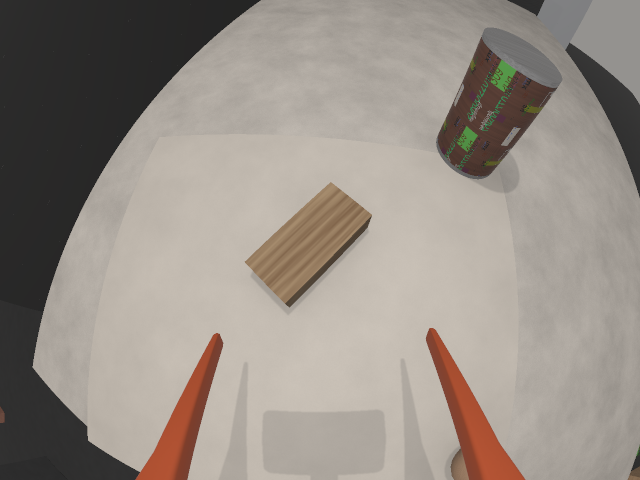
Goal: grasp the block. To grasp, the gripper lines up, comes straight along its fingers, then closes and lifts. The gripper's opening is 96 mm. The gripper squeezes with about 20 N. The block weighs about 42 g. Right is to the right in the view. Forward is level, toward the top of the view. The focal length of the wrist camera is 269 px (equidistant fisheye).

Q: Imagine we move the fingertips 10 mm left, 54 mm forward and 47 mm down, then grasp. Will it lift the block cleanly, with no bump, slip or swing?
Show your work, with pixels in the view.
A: Open fingertips: [239, 258] and [380, 254]
Their height above the table: 16 mm
Way in: clear.
The fingers overlap it by 15 mm from their tips.
Width at the pads: 56 mm
Once gripped, the pads press on it about 10° from head-on.
Weight: about 42 g
Center of mass: [310, 243]
The pads can hold that.
Answer: Yes
